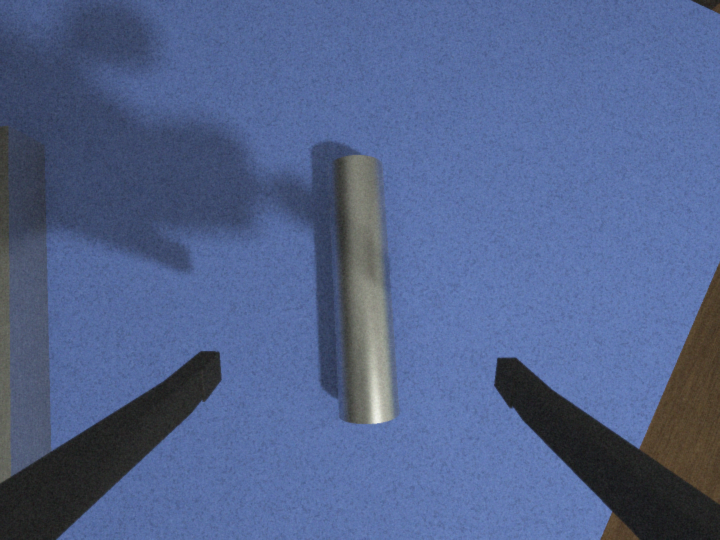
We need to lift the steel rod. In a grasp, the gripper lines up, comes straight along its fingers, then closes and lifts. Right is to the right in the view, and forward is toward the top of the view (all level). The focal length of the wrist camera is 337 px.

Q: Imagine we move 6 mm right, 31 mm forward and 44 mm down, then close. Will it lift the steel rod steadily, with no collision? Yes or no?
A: No
